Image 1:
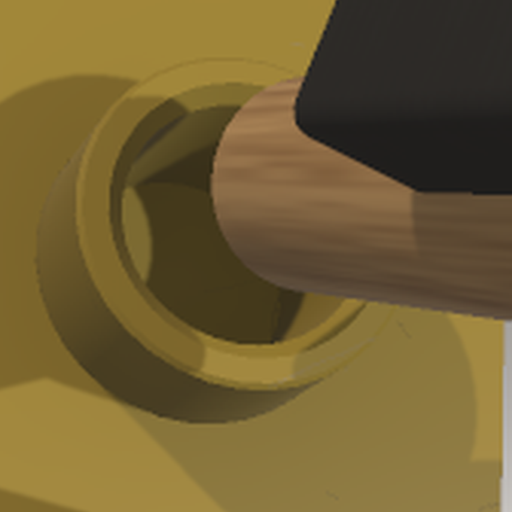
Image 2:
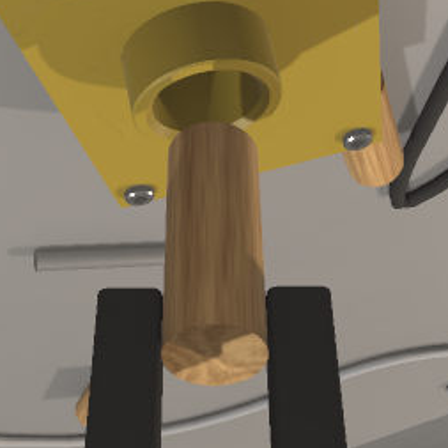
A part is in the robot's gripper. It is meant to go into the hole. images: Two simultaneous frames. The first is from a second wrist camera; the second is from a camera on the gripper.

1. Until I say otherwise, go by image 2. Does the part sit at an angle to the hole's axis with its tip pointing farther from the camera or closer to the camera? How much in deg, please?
18° farther
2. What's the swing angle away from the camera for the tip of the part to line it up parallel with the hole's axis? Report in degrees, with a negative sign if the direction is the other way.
-18
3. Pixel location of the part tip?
[212, 156]
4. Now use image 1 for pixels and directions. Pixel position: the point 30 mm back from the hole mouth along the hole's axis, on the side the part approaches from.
[428, 59]
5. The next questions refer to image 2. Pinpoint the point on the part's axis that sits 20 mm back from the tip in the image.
[213, 246]
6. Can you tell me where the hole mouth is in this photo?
[208, 108]
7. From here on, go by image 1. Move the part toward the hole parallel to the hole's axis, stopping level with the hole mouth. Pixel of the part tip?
[264, 226]
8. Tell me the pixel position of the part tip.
[313, 184]
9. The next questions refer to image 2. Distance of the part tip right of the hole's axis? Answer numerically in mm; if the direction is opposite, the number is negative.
-1.0
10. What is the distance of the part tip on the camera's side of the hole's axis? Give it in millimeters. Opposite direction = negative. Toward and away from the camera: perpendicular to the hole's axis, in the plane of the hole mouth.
+0.5
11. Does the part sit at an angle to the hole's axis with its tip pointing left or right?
right
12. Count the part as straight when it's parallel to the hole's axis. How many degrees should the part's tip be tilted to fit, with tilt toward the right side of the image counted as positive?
-8°
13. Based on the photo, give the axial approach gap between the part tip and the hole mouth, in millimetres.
9.6
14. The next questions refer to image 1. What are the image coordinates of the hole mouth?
[253, 217]
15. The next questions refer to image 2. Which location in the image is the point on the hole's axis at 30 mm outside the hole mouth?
[242, 267]
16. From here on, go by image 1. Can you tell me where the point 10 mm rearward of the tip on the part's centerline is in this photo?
[381, 185]
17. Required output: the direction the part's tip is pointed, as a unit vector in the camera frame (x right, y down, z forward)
[-0.57, -0.01, 0.82]
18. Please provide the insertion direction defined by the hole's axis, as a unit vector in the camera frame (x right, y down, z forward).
[-0.50, 0.33, 0.80]
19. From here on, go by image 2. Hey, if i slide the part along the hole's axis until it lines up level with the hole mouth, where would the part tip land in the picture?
[202, 107]
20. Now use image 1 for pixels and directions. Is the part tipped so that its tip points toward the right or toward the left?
Its tip points toward the left.
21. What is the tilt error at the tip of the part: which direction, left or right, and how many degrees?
Left, 7°
